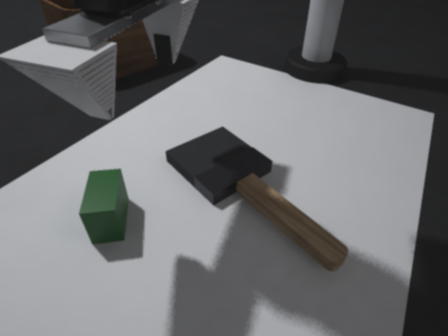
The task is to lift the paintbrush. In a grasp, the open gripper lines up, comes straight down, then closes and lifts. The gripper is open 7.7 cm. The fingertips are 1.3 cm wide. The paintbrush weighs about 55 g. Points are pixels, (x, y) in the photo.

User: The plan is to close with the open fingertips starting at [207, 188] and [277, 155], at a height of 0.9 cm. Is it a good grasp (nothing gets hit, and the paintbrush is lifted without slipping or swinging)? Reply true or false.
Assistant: false
